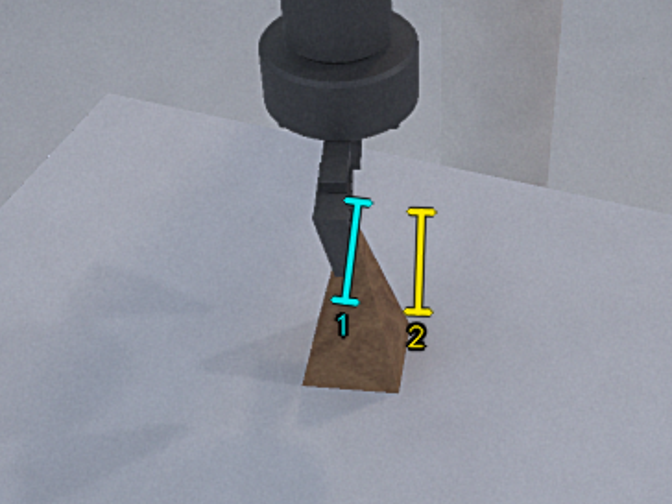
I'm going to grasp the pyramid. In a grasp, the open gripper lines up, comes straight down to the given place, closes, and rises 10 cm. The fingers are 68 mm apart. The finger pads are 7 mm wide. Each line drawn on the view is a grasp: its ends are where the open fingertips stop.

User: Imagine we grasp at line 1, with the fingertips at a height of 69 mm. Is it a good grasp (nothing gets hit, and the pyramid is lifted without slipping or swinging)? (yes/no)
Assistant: yes
